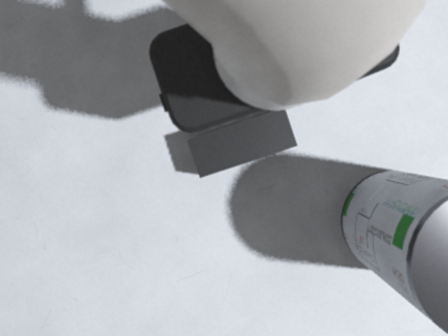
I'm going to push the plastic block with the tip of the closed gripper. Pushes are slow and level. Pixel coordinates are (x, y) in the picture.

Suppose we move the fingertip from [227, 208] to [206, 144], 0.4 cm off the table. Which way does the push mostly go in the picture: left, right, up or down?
up

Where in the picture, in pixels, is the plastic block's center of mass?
[241, 142]

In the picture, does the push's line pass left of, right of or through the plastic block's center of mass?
Left of it

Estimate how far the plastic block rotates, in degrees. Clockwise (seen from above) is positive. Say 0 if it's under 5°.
37
